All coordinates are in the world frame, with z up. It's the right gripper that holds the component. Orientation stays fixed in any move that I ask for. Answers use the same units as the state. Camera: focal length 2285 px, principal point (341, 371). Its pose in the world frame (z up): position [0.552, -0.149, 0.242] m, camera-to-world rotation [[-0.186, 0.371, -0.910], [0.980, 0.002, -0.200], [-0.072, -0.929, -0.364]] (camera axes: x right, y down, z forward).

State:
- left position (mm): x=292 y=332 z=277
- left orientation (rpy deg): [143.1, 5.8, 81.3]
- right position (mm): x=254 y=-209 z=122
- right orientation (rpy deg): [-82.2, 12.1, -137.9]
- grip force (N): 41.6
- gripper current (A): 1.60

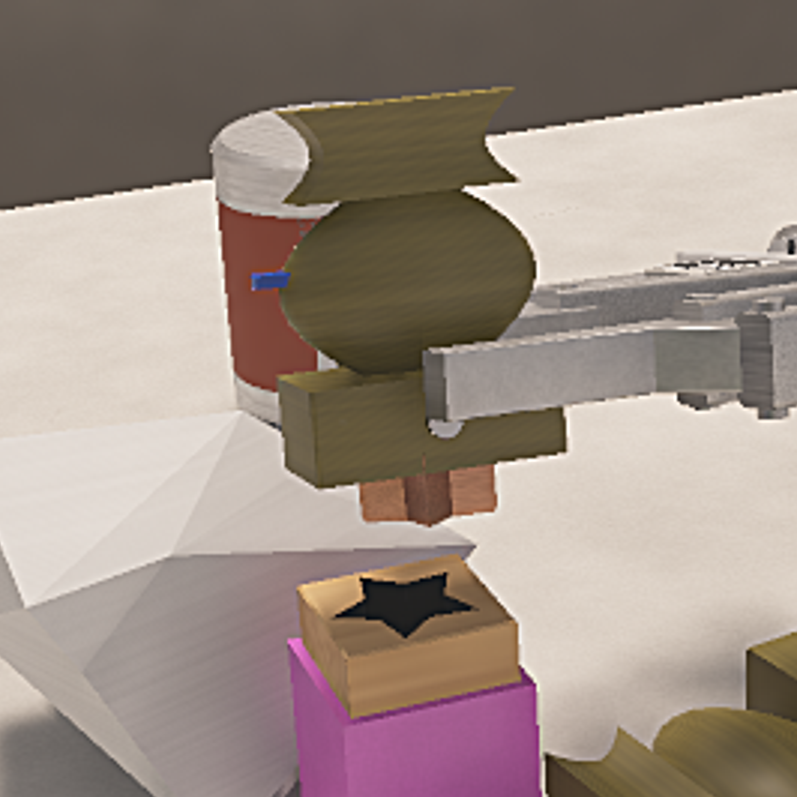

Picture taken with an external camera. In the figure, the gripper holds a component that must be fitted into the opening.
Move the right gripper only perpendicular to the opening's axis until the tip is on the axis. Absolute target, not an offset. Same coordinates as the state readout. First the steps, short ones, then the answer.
Now at x=254 y=-209 z=122
Move by x=2 y=-4 z=0
x: 254 + 2 = 256
y: -209 - 4 = -213
z: 122 + 0 = 122
=> x=256 y=-213 z=122

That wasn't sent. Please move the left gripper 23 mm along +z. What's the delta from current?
x=0 y=0 z=23

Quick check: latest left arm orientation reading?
[143.1, 5.8, 81.3]
